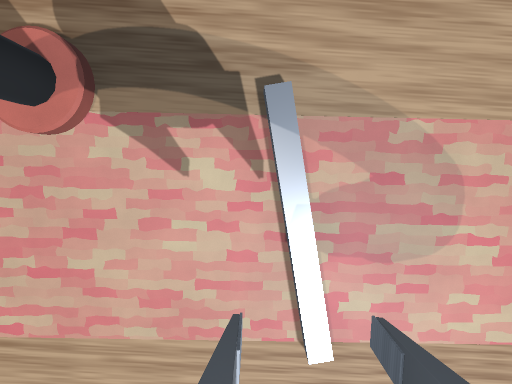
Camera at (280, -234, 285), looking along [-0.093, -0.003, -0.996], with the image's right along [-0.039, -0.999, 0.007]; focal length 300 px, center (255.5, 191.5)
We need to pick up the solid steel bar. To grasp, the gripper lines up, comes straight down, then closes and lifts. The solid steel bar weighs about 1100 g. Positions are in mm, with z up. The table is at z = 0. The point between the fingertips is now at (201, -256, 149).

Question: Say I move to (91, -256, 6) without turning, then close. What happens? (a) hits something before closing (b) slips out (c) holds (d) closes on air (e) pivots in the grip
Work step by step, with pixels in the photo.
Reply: Open fingertips: (253, 355) and (315, 357)
Their height above the table: 6 mm
Way in: a finger hits the solid steel bar at (319, 361).
Answer: a

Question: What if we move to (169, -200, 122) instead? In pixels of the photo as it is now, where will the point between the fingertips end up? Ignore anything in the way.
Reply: (203, 360)

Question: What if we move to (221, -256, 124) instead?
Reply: (297, 270)
